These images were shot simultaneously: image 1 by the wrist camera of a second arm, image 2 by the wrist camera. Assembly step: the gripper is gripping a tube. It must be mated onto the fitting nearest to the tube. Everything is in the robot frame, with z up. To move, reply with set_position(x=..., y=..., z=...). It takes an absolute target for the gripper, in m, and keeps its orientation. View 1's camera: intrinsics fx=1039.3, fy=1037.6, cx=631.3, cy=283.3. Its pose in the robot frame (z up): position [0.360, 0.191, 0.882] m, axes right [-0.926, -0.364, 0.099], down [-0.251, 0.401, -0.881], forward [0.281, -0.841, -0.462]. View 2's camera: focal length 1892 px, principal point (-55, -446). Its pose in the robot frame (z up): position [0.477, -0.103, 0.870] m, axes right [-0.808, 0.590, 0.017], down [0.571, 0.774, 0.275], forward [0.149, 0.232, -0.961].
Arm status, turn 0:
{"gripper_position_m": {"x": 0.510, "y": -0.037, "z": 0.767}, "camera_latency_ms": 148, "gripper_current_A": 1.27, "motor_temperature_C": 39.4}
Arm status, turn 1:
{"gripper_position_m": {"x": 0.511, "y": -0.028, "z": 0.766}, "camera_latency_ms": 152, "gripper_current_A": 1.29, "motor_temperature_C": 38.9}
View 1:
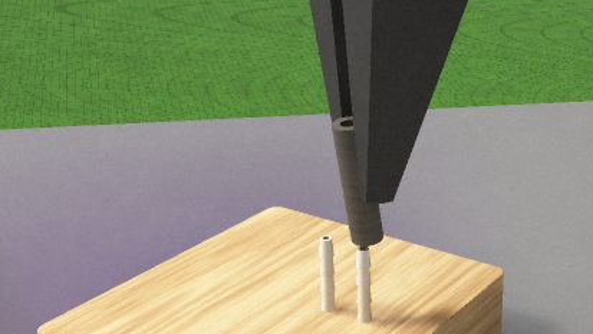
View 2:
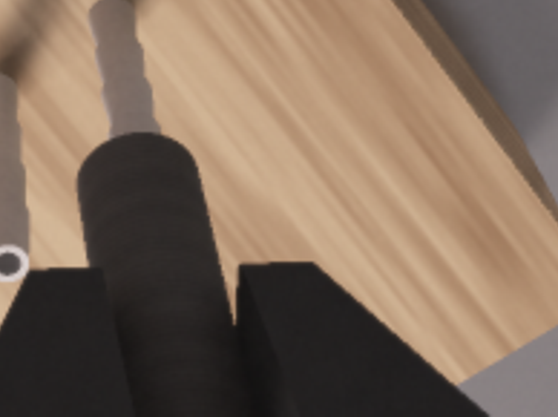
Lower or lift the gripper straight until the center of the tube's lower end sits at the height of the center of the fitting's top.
set_position(x=0.511, y=-0.028, z=0.764)

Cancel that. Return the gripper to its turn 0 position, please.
set_position(x=0.510, y=-0.037, z=0.767)

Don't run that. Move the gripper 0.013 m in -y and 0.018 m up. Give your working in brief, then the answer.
Now at {"x": 0.511, "y": -0.028, "z": 0.766}
Move by {"x": 0.000, "y": -0.013, "z": 0.018}
x: 0.511 + 0.000 = 0.511
y: -0.028 - 0.013 = -0.041
z: 0.766 + 0.018 = 0.784
Answer: set_position(x=0.511, y=-0.041, z=0.784)
